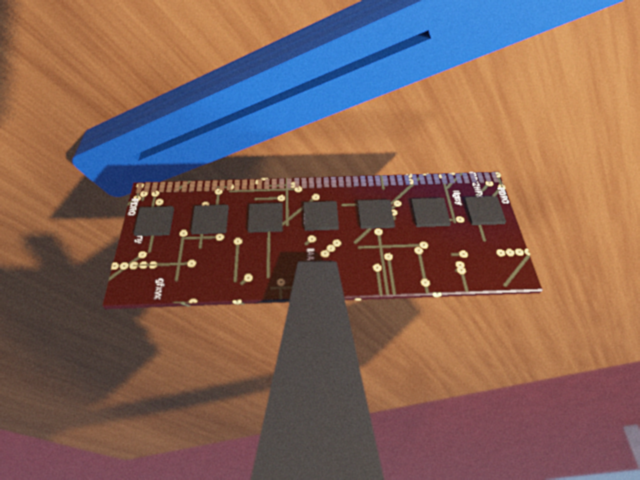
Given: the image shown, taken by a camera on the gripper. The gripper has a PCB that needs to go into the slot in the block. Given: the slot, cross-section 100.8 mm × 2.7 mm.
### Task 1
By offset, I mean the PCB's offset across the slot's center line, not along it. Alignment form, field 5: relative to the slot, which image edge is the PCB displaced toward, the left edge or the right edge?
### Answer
Right edge
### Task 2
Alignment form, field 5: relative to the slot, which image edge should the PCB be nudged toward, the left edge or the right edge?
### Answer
Left edge
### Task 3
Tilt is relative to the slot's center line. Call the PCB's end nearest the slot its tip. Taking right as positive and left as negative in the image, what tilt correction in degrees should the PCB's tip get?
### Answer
2°
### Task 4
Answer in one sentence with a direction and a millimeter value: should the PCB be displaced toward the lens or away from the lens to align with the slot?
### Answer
It should be displaced 4 mm toward the lens.
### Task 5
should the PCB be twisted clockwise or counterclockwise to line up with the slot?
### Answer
counterclockwise
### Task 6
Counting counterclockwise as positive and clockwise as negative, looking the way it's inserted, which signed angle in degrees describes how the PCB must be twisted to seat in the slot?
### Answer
26°
